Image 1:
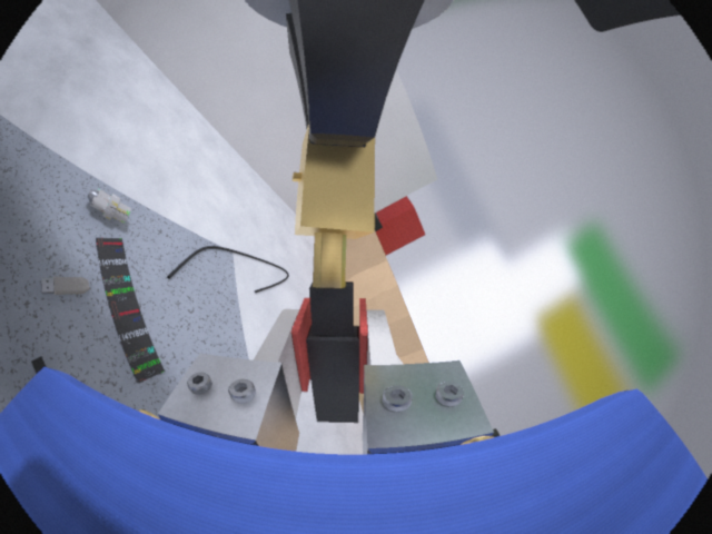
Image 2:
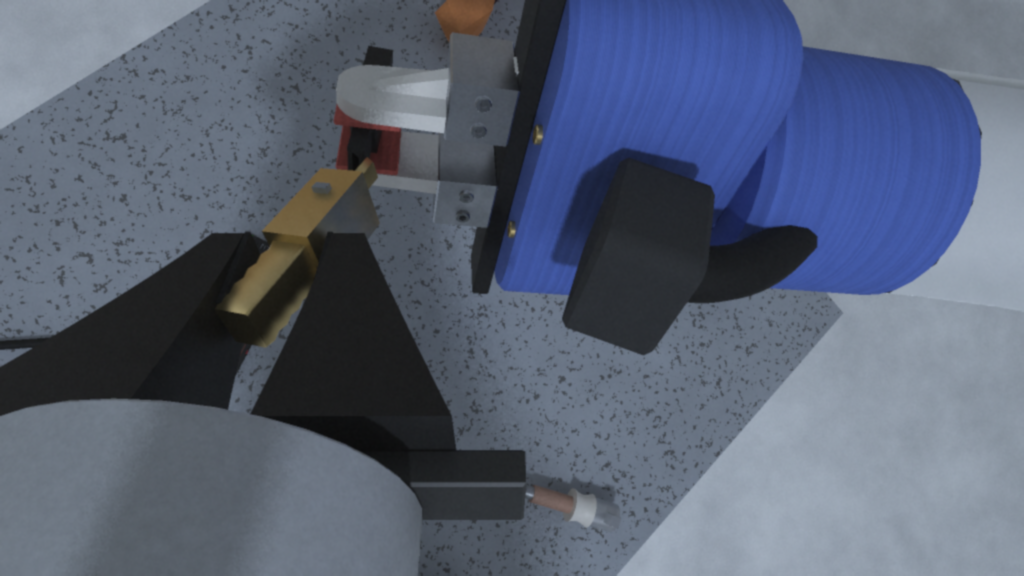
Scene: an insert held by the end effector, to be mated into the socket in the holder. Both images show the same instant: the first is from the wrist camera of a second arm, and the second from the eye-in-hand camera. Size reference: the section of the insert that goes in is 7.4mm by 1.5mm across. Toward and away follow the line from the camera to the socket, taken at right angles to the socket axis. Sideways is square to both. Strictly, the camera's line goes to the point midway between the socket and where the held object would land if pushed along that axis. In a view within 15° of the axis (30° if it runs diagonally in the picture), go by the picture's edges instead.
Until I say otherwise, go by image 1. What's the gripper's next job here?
Swing the insert's rear end 3.6° left and 18.2° toward the camera, pivoting on its leading end. Twist it 19.0° clockwise, as seen from its rear end. Move the insert 4.6 mm away from the camera. Then slide it straight in.
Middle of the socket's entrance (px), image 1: (331, 283)
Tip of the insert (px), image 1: (329, 287)
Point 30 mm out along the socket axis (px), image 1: (329, 151)
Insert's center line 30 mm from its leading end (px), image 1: (335, 158)
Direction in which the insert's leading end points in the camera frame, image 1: [-0.03, 1.00, -0.03]
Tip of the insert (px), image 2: (373, 169)
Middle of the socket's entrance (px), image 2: (355, 164)
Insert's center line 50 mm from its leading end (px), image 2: (259, 306)
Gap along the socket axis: 0.8 mm
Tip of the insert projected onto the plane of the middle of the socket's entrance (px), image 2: (373, 167)
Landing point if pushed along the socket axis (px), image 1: (329, 291)
